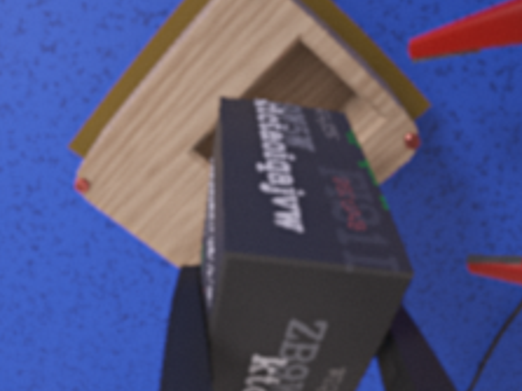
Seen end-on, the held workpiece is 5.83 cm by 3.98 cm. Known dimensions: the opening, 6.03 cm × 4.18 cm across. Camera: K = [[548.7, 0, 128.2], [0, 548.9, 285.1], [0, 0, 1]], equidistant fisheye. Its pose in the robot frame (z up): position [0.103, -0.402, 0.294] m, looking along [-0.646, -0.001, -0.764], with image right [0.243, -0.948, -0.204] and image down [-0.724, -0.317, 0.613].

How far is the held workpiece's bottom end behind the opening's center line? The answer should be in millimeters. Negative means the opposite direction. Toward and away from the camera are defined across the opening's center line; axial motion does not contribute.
5.3
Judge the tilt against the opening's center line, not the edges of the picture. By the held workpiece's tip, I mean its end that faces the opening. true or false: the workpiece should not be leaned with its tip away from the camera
false
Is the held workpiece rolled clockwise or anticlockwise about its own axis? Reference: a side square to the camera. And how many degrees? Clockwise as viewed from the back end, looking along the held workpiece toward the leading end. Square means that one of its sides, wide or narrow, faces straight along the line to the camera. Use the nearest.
clockwise, 17°
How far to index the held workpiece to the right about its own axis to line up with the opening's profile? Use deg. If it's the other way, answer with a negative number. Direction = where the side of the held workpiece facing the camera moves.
34
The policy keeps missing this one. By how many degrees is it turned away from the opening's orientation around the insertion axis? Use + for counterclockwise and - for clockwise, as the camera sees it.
34°
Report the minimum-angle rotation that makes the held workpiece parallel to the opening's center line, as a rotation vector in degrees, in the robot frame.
[-5, 3, 0]
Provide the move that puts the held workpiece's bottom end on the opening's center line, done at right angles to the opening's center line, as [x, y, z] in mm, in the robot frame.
[8.1, -4.4, 0.0]
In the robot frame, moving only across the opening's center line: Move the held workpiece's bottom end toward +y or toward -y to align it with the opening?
-y
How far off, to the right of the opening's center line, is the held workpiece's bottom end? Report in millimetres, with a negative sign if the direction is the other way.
-7.5
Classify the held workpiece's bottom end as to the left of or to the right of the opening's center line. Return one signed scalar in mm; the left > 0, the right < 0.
7.5
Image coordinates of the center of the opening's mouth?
(286, 134)
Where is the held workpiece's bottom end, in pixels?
(268, 181)
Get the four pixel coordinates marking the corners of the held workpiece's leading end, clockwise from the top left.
(221, 97), (341, 113), (305, 252), (203, 241)
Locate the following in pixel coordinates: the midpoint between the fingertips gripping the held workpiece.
(279, 273)
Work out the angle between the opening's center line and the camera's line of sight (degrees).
22°
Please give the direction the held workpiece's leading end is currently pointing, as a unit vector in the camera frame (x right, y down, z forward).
[0.13, -0.67, 0.73]
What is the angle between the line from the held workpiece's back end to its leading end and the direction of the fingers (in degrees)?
9°
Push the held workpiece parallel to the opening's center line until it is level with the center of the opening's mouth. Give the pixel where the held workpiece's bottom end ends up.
(267, 148)
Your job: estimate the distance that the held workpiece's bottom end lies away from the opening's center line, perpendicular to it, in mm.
9.2 mm
